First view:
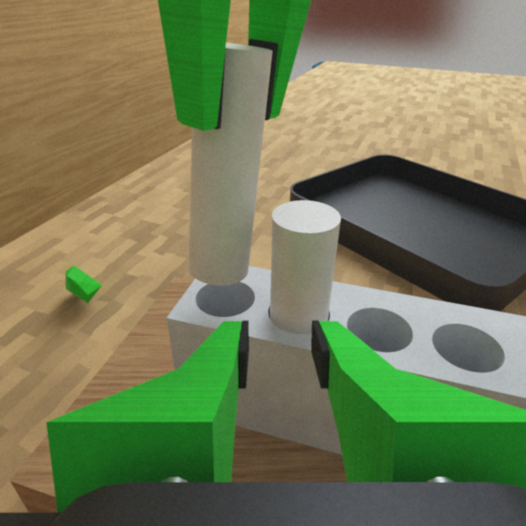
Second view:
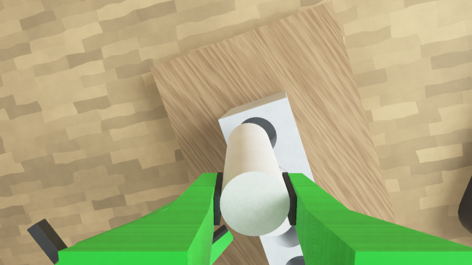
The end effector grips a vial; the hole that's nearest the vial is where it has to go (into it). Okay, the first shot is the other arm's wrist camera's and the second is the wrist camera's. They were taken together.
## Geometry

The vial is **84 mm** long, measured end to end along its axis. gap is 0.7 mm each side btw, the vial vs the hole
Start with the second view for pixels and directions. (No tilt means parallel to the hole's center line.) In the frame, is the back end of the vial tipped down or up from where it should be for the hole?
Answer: down

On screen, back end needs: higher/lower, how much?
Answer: Higher, 2.2°

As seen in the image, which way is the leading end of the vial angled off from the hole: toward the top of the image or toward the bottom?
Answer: top

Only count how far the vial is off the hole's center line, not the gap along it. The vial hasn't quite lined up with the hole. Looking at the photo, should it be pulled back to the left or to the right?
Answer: It should be pulled back to the right.

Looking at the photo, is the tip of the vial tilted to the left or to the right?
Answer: To the left.

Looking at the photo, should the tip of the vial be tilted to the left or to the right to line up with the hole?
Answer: To the right.
